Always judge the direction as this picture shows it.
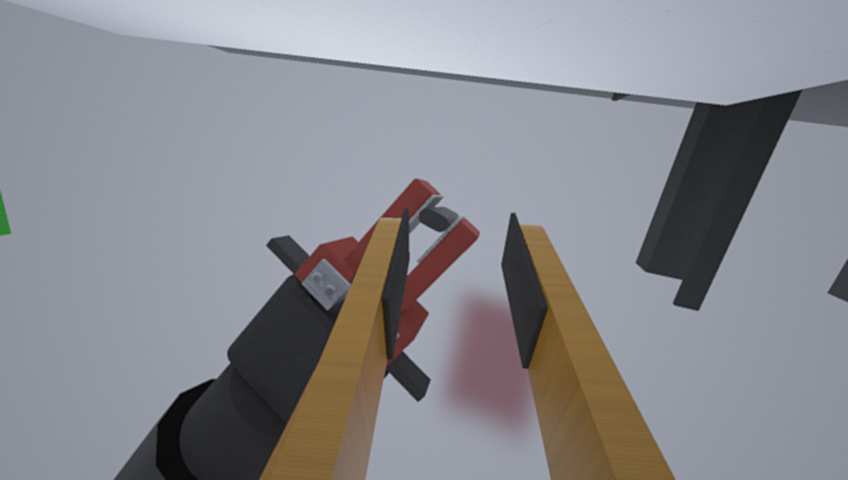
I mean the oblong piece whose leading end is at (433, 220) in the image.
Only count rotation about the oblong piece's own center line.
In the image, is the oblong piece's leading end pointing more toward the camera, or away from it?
toward
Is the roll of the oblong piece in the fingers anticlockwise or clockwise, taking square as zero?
anticlockwise
